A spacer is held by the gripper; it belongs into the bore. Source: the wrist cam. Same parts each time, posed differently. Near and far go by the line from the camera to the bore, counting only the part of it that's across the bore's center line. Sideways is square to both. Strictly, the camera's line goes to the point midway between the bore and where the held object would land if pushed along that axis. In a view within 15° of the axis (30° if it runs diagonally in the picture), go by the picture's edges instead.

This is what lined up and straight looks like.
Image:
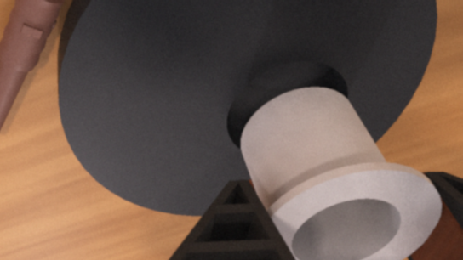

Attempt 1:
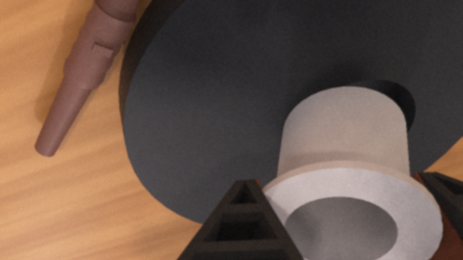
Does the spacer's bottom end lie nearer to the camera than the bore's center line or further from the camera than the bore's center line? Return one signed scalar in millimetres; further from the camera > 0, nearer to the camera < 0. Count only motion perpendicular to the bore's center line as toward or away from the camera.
-6
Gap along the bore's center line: 5 mm

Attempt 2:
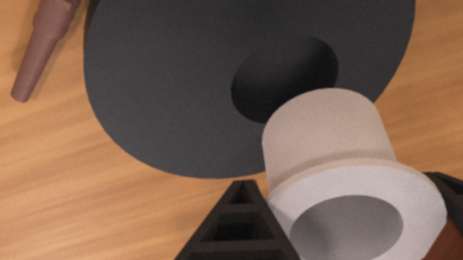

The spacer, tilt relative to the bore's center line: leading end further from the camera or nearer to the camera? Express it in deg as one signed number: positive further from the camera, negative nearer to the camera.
5

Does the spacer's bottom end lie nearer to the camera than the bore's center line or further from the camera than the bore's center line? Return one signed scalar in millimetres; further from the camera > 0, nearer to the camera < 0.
-4
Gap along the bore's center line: 30 mm

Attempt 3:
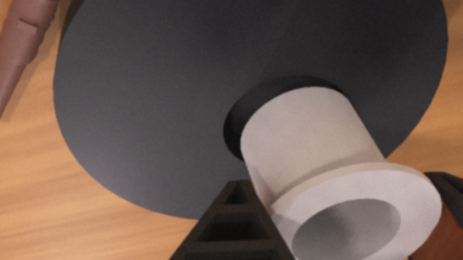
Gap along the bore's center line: 3 mm

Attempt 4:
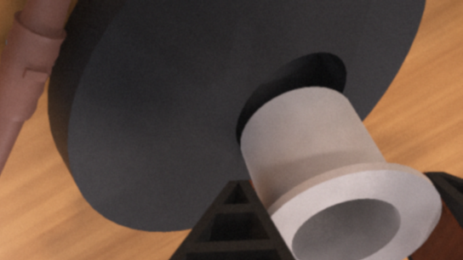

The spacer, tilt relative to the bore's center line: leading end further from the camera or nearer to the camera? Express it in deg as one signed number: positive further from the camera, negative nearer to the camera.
14

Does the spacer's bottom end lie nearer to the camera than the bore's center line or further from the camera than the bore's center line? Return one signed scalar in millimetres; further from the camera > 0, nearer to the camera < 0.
3
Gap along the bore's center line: 4 mm

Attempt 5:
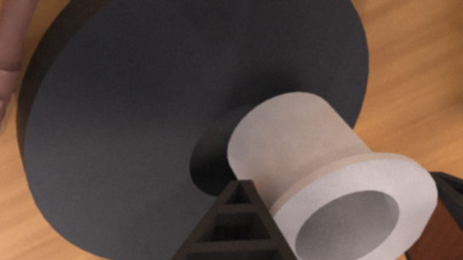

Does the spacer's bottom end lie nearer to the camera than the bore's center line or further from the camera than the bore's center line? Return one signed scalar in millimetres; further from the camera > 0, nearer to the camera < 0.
-2
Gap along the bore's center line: 6 mm

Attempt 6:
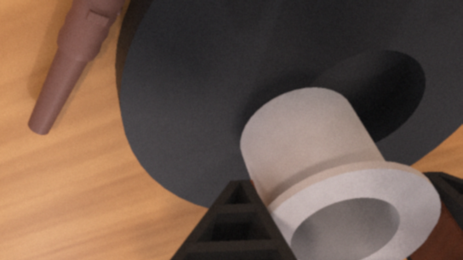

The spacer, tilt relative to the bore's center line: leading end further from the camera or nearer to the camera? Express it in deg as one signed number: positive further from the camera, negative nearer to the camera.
1
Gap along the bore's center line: 3 mm

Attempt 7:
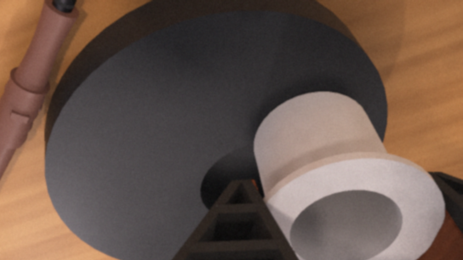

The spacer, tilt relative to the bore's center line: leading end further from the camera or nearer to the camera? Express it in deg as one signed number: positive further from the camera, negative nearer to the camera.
9

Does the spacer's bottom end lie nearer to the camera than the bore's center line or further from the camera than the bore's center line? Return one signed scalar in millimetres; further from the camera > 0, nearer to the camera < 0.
-11
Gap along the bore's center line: 4 mm
